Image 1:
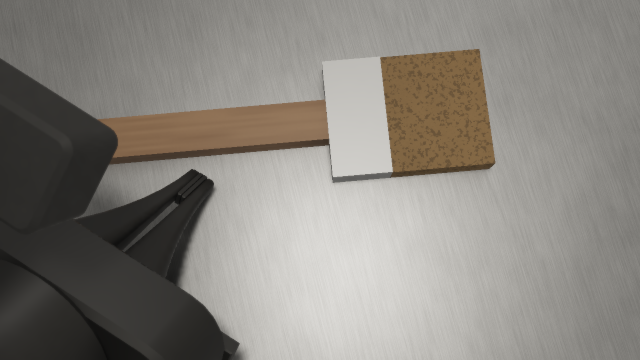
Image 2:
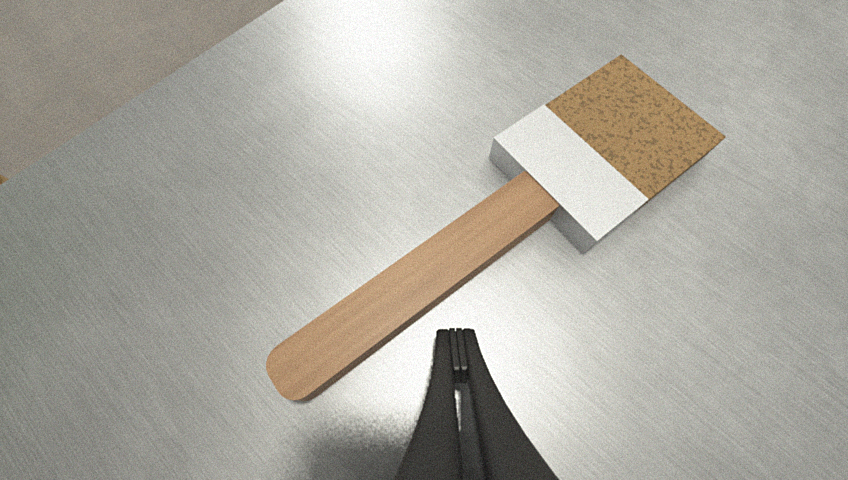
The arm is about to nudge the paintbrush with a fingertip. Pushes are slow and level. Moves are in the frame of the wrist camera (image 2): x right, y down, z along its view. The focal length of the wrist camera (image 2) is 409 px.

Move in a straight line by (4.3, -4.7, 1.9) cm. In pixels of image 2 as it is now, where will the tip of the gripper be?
(568, 194)

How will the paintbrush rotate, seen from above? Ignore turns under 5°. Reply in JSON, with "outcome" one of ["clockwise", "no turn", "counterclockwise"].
{"outcome": "no turn"}

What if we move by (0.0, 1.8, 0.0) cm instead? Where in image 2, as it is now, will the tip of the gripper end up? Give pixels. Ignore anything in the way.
(455, 391)
